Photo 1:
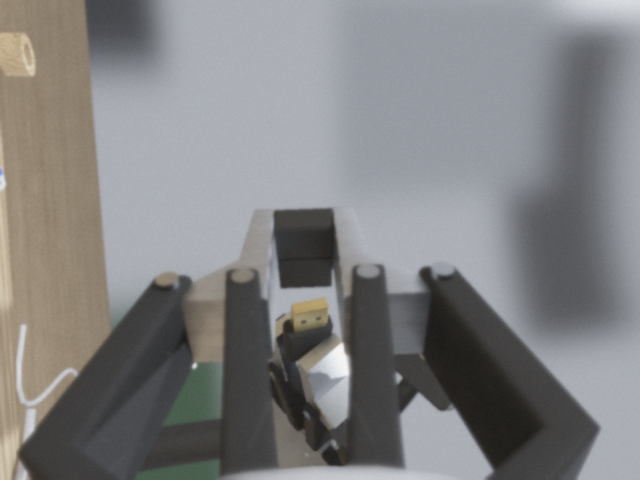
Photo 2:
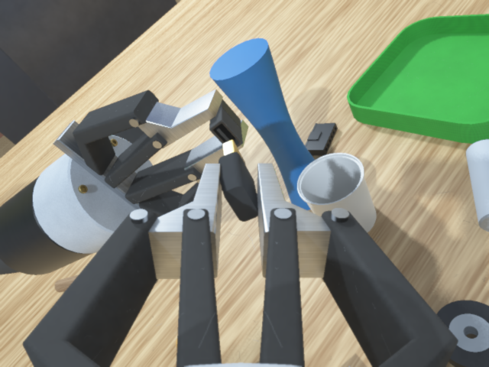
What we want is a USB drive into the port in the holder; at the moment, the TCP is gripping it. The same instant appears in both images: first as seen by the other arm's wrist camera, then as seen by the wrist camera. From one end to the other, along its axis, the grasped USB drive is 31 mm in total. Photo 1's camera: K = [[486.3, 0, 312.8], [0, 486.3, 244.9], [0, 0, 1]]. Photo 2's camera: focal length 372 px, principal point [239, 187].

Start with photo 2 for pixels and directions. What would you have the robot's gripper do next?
Swing the USB drive's back end 3° to the left and 3° toward the viewer, pivoting on its tip. Turn it 14° anticlockwise, as seen from its back end. Shift the USB drive 3 mm to the left and 4 mm away from the viewer. Then guide it straight in.
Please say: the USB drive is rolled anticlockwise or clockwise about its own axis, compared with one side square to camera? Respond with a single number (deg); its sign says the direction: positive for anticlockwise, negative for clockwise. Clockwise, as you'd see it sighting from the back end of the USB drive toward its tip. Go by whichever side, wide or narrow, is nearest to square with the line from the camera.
18
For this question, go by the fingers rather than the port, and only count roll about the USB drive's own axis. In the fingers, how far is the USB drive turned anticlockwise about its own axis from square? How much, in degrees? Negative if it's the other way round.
24
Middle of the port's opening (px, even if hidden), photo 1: [305, 277]
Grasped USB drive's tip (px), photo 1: [310, 305]
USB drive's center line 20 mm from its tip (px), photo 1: [307, 336]
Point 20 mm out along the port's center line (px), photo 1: [307, 314]
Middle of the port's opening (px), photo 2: [226, 136]
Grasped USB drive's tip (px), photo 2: [234, 153]
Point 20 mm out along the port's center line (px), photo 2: [227, 159]
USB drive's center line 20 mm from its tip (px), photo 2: [238, 184]
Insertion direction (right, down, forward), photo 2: [-0.04, -0.58, 0.82]
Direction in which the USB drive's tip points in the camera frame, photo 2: [-0.09, -0.62, 0.78]
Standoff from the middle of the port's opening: 22 mm
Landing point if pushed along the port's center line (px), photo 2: [232, 128]
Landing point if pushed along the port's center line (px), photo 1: [309, 265]
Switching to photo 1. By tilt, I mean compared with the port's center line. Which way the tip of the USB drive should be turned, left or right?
It should be turned to the left.
